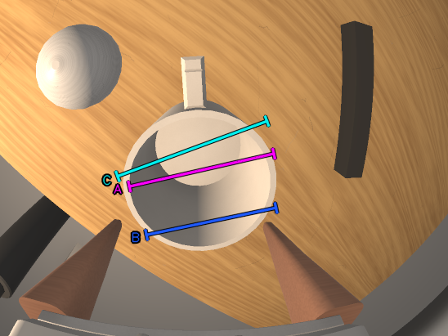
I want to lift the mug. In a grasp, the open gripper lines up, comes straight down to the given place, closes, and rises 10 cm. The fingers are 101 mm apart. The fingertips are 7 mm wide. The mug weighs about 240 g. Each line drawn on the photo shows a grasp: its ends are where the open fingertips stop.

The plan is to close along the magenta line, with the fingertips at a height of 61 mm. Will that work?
Yes
